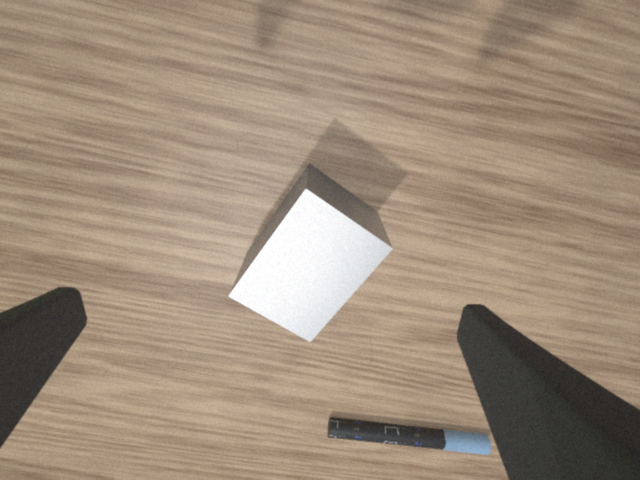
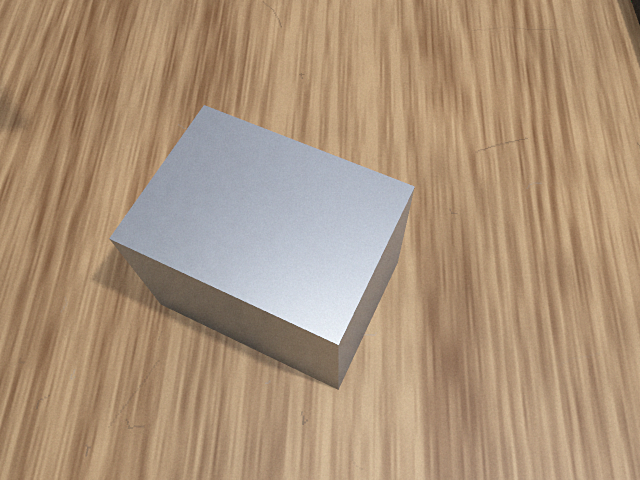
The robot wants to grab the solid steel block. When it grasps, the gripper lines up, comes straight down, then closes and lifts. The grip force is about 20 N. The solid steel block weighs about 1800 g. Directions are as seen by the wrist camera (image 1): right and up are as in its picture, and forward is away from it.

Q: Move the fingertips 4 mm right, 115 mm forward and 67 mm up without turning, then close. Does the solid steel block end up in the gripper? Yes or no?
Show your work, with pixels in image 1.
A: Open fingertips: (218, 156) and (392, 164)
Their height above the table: 13 mm
Way in: clear.
The fingers overlap it by 43 mm from their tips.
They meet a corner or a slope.
That's too steep for friction to hold.
Answer: No

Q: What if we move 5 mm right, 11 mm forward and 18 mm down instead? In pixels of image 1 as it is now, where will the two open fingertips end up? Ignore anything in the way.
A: (124, 358) and (461, 371)

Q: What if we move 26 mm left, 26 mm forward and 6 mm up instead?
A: (56, 274) and (356, 287)

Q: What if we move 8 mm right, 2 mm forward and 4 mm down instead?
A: (116, 317) and (485, 332)

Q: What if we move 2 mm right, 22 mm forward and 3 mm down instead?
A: (133, 302) and (440, 315)
